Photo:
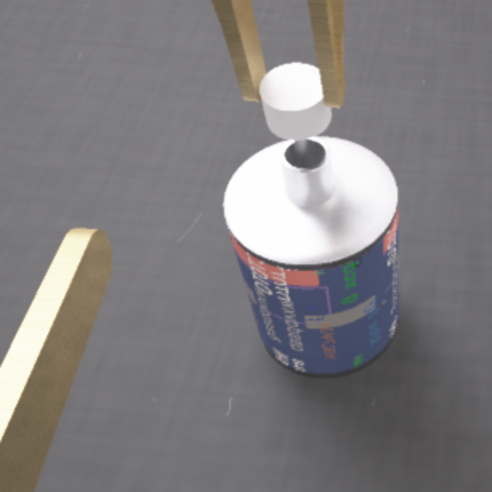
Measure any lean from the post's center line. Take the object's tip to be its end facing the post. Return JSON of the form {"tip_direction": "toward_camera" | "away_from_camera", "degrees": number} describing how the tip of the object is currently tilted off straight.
{"tip_direction": "away_from_camera", "degrees": 4}
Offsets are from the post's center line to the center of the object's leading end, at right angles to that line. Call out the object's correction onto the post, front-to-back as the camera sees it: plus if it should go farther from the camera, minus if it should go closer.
-3.5 mm
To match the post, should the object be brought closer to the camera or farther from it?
Closer
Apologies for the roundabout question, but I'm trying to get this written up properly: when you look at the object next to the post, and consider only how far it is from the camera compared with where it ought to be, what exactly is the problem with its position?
It's too far from the camera
